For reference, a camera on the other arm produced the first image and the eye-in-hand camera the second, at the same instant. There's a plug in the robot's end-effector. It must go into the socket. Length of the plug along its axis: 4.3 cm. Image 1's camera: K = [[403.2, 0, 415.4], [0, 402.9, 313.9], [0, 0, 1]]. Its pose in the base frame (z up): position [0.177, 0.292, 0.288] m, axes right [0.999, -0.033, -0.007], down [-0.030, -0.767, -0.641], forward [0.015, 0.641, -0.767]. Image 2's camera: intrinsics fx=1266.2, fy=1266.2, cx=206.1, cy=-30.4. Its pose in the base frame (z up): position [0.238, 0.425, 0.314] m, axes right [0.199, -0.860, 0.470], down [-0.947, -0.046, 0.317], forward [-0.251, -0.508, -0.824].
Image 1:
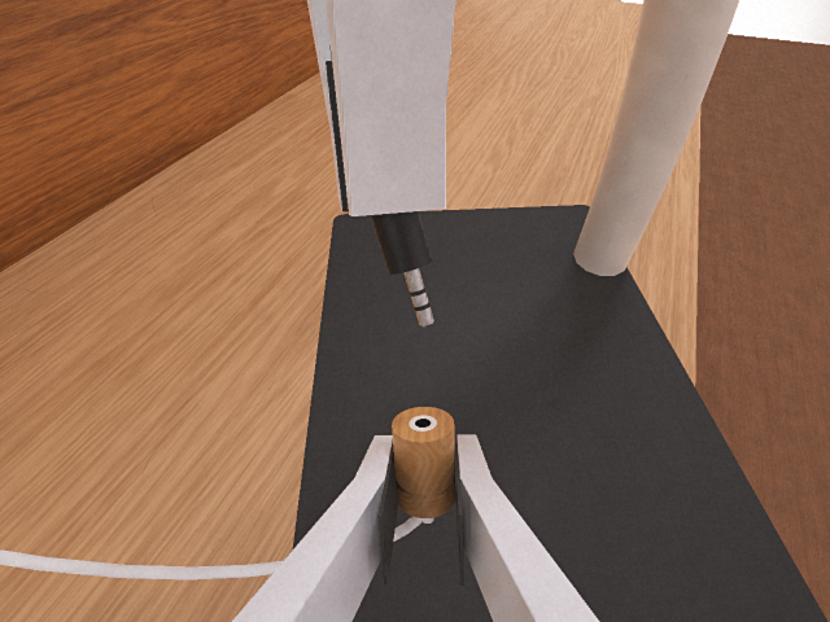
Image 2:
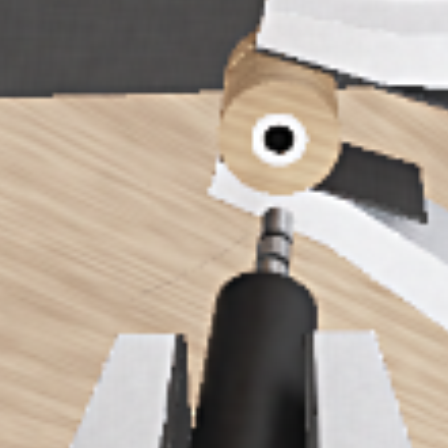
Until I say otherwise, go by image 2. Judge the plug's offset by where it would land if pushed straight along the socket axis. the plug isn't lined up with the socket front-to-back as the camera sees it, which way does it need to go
back, away from the camera
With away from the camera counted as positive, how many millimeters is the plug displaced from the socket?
-2 mm
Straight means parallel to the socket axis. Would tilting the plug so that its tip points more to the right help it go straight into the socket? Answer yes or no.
no
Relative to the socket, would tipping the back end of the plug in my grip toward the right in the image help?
Yes
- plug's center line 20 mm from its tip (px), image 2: (260, 356)
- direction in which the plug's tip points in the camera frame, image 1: [0.28, 0.92, 0.28]
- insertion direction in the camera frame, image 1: [0.05, 0.95, 0.31]
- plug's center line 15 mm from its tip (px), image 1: (409, 262)
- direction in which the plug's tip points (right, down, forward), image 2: [0.13, -0.47, 0.87]
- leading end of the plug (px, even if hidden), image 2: (278, 216)
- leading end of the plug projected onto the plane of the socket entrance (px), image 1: (431, 421)
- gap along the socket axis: 26 mm
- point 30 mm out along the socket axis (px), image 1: (417, 307)
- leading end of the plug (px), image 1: (427, 325)
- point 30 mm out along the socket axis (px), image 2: (277, 255)
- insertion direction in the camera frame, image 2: [0.06, -0.27, 0.96]
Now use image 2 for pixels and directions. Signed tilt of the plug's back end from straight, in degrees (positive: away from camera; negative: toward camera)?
+12.8°
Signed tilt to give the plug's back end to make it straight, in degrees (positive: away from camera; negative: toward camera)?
-12.8°
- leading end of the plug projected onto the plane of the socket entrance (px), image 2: (279, 123)
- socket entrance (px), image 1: (422, 423)
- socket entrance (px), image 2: (279, 139)
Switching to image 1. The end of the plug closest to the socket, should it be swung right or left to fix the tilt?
It should be swung left.
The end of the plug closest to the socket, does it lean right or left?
It leans right.
